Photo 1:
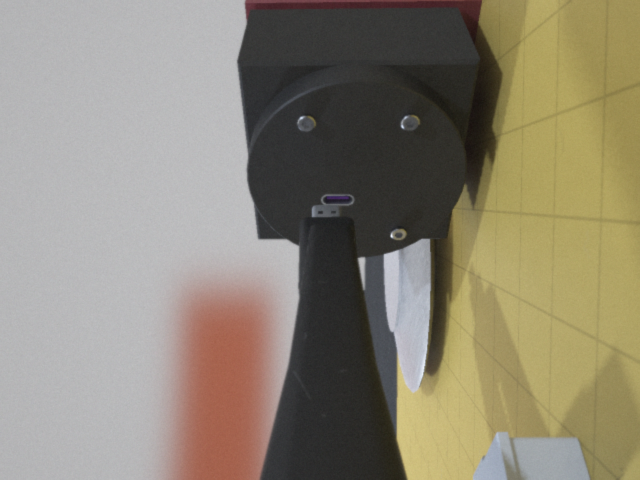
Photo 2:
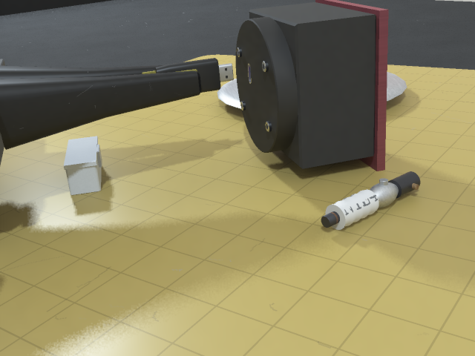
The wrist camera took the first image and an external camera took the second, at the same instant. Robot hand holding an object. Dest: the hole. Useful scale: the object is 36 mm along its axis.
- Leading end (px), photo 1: (326, 207)
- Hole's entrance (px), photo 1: (337, 199)
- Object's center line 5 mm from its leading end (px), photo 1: (327, 219)
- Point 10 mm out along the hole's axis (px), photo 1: (338, 221)
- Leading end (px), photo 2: (232, 71)
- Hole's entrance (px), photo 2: (249, 73)
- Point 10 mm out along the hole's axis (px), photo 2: (230, 76)
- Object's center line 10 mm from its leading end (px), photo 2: (212, 74)
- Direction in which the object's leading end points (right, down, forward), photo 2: [0.97, -0.17, 0.19]
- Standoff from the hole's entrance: 9.9 mm
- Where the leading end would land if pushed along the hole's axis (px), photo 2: (252, 69)
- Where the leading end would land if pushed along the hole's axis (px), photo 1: (326, 186)
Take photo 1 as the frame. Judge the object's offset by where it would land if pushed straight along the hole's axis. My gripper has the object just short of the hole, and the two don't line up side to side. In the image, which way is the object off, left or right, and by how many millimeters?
Left, 3.2 mm
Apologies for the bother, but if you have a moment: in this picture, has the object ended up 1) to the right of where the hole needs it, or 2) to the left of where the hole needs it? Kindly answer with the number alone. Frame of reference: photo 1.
2
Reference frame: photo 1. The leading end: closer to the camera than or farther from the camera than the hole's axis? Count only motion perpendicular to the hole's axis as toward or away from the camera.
Closer
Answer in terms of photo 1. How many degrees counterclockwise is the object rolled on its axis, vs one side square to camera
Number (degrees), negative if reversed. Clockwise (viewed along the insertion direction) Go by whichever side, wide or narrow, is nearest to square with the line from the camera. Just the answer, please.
-0.7
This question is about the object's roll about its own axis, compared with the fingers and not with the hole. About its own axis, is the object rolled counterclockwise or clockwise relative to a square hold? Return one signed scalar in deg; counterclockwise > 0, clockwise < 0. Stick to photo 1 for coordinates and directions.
0.0
